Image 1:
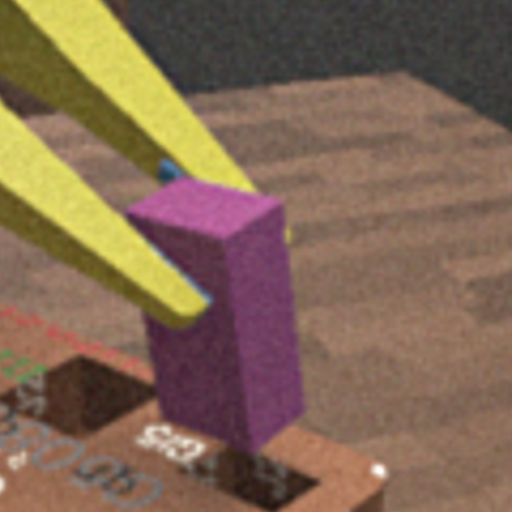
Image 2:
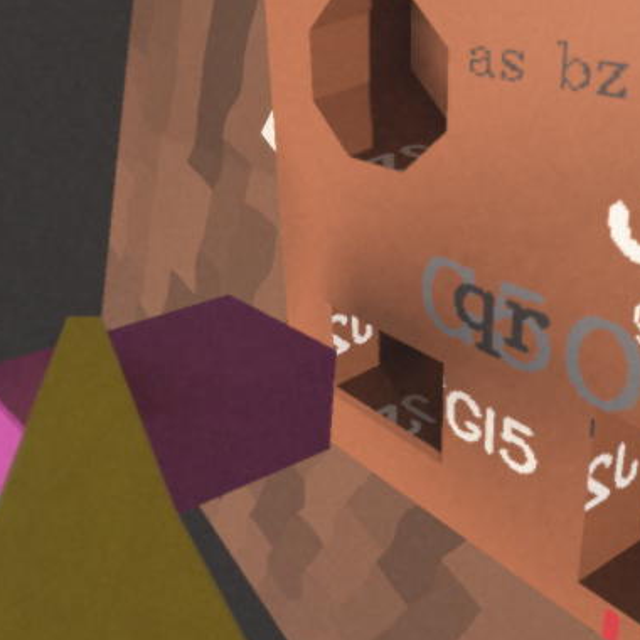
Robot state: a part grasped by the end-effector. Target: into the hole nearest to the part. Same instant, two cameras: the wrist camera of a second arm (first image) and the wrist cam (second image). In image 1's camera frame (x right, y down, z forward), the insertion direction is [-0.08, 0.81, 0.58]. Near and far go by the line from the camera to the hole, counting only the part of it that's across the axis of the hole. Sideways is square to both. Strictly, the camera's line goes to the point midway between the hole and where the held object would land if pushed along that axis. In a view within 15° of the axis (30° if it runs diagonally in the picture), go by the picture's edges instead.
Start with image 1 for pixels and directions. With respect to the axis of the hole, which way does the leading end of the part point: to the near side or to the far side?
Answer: far side

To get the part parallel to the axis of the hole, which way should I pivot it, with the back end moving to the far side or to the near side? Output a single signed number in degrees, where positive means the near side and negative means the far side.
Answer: -4

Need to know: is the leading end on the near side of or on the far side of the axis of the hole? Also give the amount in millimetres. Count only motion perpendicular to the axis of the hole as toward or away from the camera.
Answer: 8 mm to the near side

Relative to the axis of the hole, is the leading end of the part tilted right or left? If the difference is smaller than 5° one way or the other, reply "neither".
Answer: right

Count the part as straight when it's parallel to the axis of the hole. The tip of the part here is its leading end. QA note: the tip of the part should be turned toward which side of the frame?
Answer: Left

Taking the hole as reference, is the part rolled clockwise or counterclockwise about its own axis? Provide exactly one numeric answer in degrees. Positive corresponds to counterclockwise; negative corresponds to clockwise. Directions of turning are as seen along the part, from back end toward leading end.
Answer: 0

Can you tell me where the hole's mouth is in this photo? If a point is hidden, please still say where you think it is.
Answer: (252, 473)

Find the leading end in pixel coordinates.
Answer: (233, 417)

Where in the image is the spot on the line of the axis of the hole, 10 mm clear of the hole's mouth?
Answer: (253, 427)

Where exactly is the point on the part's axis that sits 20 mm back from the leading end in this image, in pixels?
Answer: (219, 320)

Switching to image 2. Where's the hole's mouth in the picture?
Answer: (379, 378)

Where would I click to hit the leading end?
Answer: (279, 366)

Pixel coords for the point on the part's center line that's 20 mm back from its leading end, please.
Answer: (162, 408)

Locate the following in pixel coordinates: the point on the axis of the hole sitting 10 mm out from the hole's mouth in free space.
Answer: (327, 403)

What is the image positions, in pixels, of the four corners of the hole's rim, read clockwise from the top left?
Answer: (326, 307), (438, 366), (436, 456), (330, 388)

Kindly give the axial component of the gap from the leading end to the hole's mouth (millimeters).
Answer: 16

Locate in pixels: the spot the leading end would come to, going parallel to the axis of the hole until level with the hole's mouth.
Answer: (368, 326)

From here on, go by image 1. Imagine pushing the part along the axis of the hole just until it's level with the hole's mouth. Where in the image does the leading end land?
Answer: (232, 495)

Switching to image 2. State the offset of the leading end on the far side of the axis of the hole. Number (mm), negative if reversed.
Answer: -4
